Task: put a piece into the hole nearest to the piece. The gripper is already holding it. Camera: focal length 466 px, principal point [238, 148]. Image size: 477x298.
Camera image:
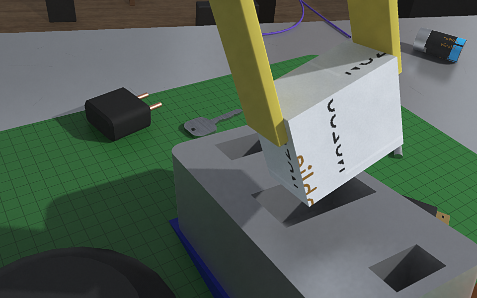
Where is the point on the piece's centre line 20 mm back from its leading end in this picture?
[329, 124]

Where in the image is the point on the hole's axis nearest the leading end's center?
[317, 149]

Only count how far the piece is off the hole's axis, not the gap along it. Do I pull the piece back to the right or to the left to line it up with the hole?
left

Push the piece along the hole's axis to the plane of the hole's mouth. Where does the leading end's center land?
[331, 204]

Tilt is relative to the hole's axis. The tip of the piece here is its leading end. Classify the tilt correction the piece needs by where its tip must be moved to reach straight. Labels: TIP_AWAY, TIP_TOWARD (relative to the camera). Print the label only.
TIP_TOWARD

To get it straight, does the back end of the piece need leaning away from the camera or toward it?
Away from the camera

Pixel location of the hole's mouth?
[313, 193]

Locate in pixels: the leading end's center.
[335, 160]

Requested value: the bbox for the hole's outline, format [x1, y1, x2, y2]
[250, 164, 376, 228]

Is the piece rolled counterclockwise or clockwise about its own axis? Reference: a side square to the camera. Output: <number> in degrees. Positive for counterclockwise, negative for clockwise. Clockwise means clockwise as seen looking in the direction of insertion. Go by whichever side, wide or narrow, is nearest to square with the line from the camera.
34

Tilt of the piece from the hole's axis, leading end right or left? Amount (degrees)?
Right, 12°

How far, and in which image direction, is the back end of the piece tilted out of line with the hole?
12° to the left

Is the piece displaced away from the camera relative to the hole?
No

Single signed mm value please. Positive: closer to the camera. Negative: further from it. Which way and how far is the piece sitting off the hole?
8.1

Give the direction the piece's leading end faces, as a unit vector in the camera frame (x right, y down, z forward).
[0.26, 0.77, 0.58]

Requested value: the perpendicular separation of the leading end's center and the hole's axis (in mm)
11.9 mm
